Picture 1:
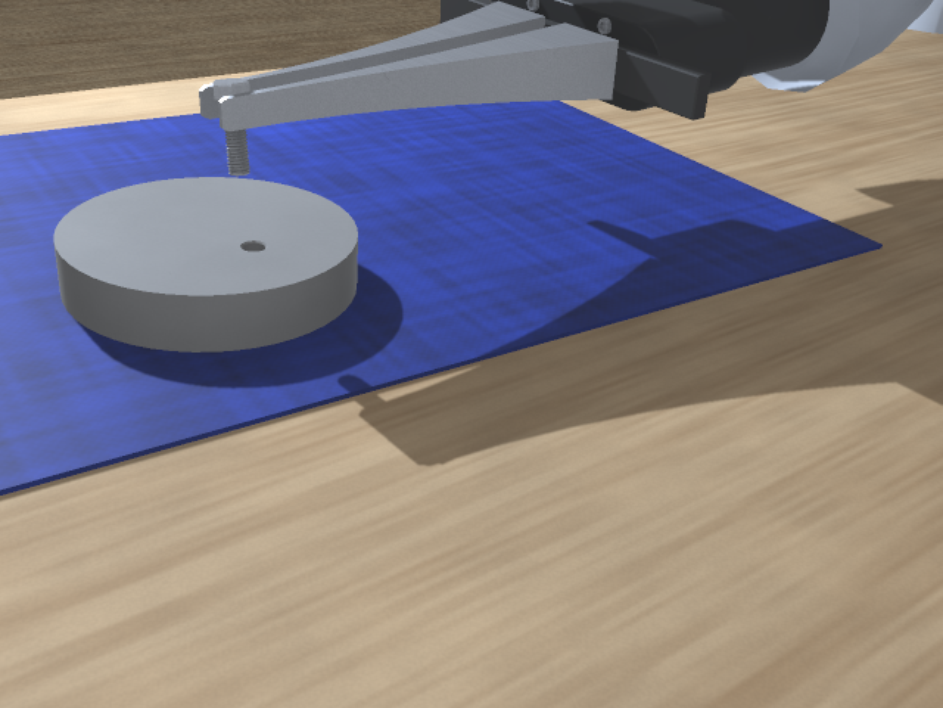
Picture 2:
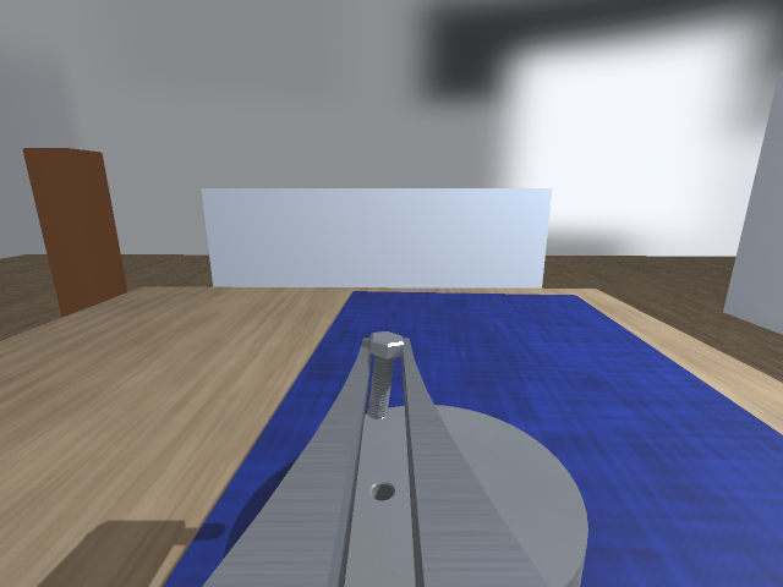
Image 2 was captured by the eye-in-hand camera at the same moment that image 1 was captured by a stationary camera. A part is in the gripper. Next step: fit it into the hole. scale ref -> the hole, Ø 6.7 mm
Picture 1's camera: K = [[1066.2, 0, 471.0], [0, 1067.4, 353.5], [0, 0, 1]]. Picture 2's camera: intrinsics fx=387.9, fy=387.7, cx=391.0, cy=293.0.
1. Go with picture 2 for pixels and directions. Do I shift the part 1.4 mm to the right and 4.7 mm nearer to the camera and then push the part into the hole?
Not yet. Tilt the part's back end 7 degrees to the left, pivoting on its lower end. Then make that move, and slide it straight in.
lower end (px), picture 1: x=239, y=173
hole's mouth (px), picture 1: x=253, y=246
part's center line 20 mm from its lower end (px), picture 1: x=232, y=99
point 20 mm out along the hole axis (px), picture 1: x=252, y=180
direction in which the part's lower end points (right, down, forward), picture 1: [0.00, 0.91, 0.41]
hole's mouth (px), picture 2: x=382, y=490
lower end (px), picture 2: x=377, y=414
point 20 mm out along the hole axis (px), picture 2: x=381, y=433
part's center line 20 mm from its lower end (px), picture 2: x=385, y=353
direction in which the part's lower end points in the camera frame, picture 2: [-0.13, 0.96, 0.26]
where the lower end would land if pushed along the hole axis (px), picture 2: x=377, y=479
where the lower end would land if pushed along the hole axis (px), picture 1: x=241, y=251
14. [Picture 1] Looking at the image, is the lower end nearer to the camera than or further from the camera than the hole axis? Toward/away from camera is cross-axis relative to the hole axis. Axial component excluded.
nearer
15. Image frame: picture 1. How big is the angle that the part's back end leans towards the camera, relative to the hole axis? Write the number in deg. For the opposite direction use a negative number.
-6
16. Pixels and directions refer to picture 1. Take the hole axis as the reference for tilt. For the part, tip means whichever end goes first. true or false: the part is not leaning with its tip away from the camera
true
